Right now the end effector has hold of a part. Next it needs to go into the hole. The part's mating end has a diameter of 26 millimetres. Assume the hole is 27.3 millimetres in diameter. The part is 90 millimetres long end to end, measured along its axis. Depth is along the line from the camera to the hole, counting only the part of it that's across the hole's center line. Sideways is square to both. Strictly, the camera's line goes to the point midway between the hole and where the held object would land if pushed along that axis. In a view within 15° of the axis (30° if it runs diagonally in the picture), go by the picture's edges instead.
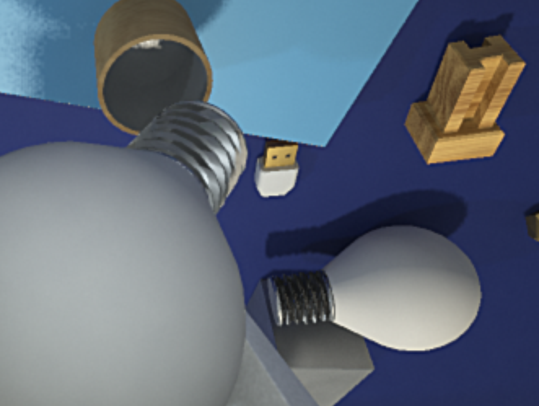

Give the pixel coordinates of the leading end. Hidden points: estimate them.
(198, 144)

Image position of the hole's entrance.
(154, 89)

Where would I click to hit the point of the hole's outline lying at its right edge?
(206, 72)

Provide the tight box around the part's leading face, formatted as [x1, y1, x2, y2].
[156, 101, 245, 183]

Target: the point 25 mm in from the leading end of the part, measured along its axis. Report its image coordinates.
(155, 199)

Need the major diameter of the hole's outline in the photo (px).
107

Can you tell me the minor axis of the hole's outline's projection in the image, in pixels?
91

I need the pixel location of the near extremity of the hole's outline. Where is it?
(140, 42)

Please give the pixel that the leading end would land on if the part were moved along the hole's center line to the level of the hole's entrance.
(189, 115)

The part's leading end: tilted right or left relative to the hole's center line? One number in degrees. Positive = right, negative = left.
30

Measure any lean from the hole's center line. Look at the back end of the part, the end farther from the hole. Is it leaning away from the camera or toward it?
Toward it

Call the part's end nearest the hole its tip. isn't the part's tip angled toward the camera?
no

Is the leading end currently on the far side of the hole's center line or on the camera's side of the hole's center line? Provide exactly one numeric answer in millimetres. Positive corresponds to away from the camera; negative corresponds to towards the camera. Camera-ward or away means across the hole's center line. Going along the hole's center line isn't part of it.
11

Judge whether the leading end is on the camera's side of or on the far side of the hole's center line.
far side
